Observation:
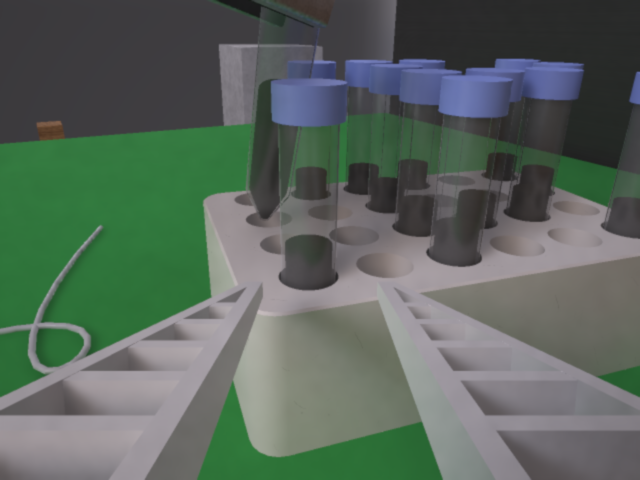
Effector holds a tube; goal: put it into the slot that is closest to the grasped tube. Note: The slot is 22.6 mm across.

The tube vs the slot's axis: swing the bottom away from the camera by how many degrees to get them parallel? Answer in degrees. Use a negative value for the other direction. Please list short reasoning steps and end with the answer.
If it were straight, the tube would be seen about 69° from end-on
It's seen about 44° from end-on
Its tail end leans 69 - 44 = 25° towards the camera, so its bottom points away from the camera
Answer: -25

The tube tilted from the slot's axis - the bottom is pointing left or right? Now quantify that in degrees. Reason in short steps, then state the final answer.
Bottom at (264, 217)
50 mm back along its center line: (275, 133)
If it were straight, that would be at (260, 111)
The difference has a component of 13.6 px right
At about 2.36 px/mm, that's 13.6 / 2.36 = 5.8 mm
Its tail end leans asin(5.8 / 50) = 7° that way, so its bottom points left
Answer: left, 7°

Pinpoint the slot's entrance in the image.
(269, 218)

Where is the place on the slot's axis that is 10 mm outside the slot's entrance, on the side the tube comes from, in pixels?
(268, 199)

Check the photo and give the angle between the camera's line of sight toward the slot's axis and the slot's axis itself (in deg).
69°

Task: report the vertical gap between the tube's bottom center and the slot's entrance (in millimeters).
1.3 mm

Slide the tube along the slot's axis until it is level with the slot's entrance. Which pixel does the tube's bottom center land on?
(264, 219)

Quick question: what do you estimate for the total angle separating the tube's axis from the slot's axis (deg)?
27°
